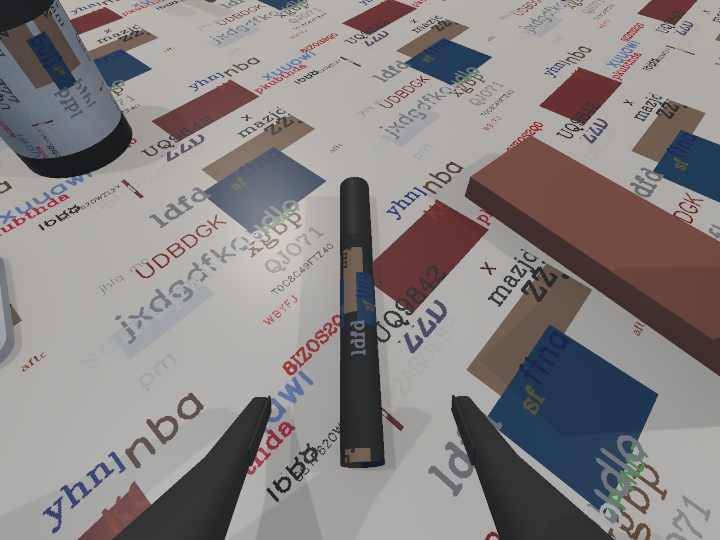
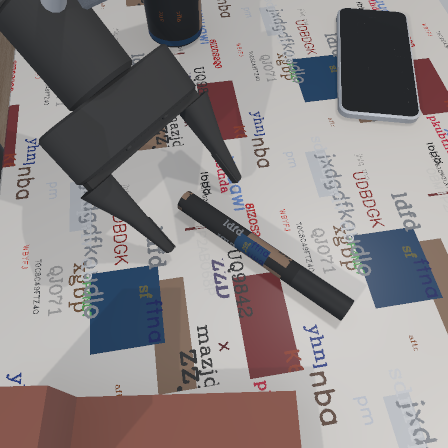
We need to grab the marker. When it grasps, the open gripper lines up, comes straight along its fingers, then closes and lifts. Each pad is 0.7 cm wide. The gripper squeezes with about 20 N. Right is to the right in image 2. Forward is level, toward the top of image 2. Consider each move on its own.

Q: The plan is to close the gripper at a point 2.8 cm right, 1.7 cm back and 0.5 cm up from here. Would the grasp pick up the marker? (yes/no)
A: no

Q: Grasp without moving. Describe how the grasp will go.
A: It's held firmly, and lifts cleanly.

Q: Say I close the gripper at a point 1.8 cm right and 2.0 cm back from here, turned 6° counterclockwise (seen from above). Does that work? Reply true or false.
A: true
